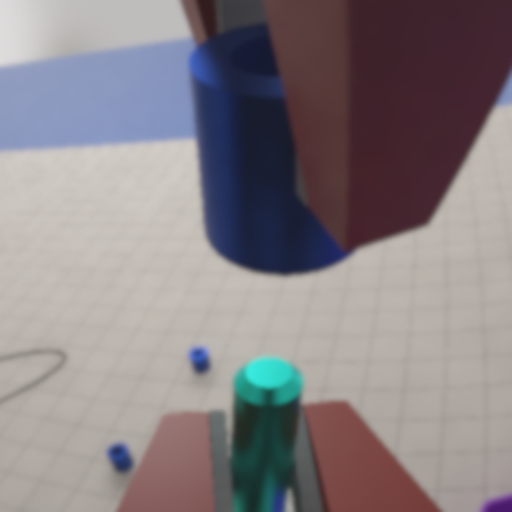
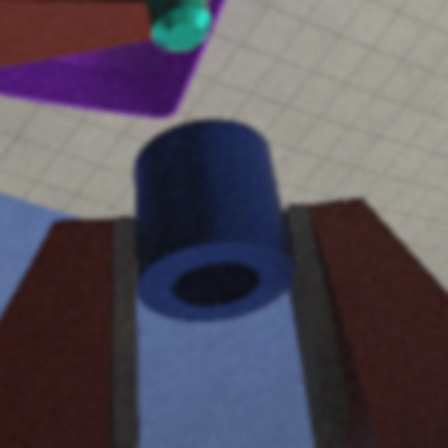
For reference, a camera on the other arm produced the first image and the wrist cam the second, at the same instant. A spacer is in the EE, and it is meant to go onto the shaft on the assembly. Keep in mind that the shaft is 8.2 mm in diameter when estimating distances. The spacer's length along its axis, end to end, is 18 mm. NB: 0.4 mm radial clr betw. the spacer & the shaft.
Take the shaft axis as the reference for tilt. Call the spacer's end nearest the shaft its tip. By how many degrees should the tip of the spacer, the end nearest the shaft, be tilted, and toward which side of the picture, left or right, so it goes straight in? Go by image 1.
2° to the left
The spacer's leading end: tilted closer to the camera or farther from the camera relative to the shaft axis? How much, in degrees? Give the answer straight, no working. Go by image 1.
8° farther
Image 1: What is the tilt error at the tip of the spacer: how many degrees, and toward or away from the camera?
8° away from the camera
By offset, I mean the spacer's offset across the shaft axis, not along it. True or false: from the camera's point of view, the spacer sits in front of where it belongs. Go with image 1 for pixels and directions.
True
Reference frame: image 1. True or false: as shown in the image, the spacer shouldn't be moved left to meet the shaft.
False
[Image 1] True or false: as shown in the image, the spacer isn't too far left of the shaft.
True
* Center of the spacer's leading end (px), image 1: [287, 222]
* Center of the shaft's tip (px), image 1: [269, 371]
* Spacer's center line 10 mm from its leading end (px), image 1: [286, 132]
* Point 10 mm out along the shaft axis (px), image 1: [273, 303]
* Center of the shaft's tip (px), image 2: [184, 36]
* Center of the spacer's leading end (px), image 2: [202, 162]
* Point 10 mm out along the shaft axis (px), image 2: [199, 91]
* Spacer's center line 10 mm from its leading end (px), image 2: [210, 229]
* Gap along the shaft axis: 21.0 mm
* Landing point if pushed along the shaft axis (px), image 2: [170, 40]
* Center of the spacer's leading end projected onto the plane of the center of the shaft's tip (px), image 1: [277, 381]
